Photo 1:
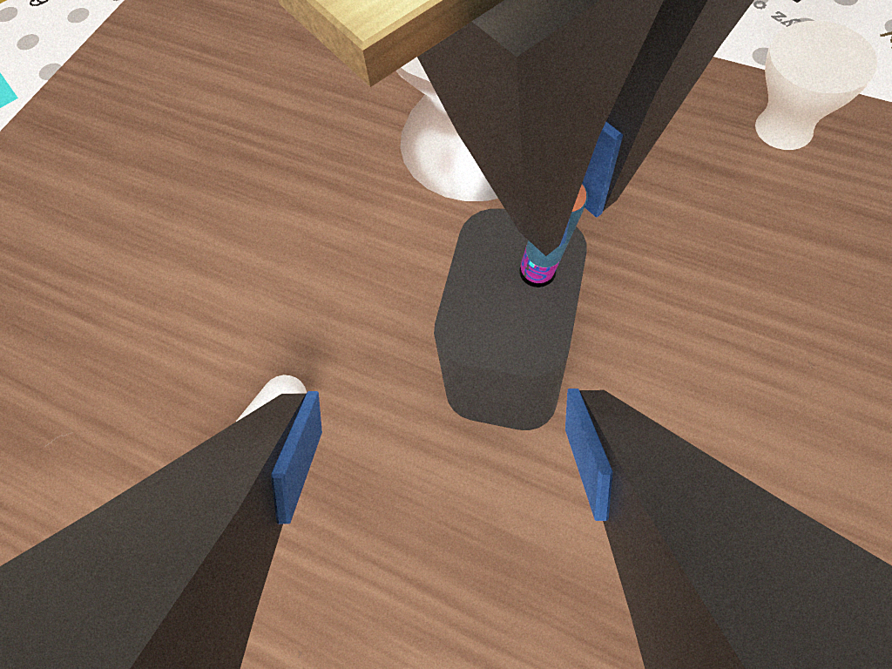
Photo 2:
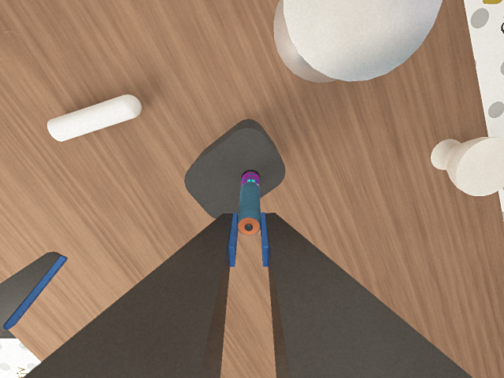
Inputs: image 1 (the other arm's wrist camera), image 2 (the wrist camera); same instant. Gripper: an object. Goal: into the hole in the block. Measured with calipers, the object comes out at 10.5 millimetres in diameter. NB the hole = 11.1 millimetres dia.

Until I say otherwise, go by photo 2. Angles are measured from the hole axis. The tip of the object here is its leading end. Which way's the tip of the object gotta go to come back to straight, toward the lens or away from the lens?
Away
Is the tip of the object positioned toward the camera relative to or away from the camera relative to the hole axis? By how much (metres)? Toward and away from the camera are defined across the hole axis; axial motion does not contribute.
toward, 0.0001 m
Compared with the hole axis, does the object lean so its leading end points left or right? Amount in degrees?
right, 1°
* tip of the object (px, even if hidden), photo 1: (537, 267)
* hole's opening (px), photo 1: (537, 271)
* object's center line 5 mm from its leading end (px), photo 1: (540, 260)
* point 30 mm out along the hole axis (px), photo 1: (543, 212)
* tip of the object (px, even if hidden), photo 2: (250, 179)
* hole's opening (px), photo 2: (250, 178)
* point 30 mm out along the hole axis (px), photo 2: (250, 197)
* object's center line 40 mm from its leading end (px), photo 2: (249, 221)
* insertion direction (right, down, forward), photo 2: [-0.01, -0.34, 0.94]
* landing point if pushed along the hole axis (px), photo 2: (250, 178)
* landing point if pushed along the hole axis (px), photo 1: (537, 271)
